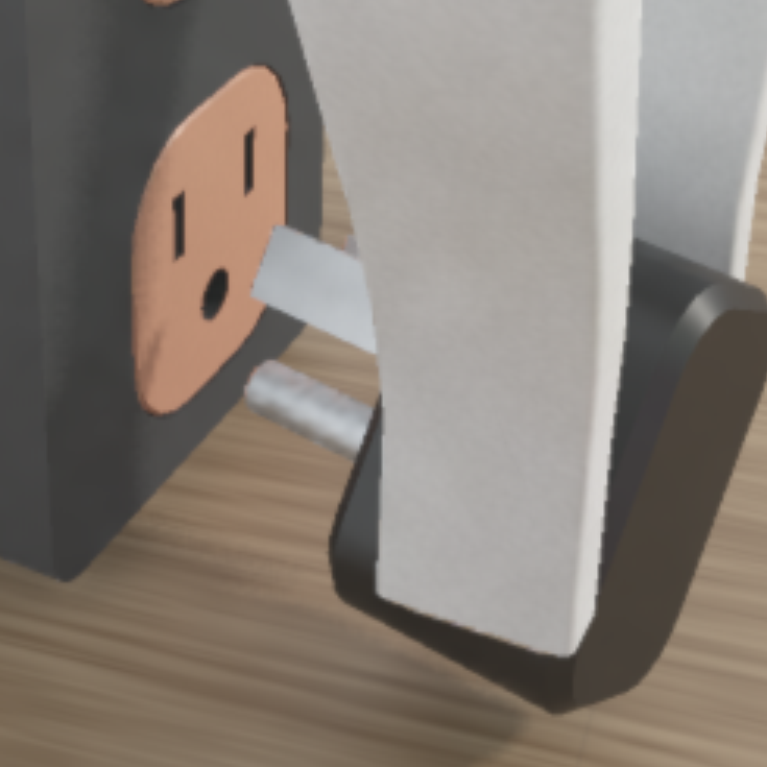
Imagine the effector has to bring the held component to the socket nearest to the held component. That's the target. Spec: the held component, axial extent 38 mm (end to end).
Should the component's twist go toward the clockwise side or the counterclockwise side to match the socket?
counterclockwise
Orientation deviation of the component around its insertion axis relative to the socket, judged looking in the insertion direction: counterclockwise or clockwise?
clockwise
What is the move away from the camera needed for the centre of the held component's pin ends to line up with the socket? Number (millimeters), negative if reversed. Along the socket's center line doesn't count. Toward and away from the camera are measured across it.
+8.7
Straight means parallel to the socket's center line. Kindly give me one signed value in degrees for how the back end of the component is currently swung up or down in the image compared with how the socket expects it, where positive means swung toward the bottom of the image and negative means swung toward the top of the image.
+6.5°
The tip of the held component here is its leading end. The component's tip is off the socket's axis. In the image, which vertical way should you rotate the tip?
Down
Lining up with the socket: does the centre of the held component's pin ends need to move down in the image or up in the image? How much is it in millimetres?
4.8 mm up
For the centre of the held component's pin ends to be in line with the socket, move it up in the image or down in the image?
Up
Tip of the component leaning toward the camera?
No
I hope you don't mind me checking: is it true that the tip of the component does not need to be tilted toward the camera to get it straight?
No
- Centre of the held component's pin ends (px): [281, 319]
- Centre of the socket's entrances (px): [215, 241]
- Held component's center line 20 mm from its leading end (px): [478, 411]
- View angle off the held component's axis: 61.5°
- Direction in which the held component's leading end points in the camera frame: [-0.81, -0.32, 0.49]
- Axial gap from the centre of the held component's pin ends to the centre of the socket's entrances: 12.2 mm
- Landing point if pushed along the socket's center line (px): [158, 280]
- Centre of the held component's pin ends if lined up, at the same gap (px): [333, 277]
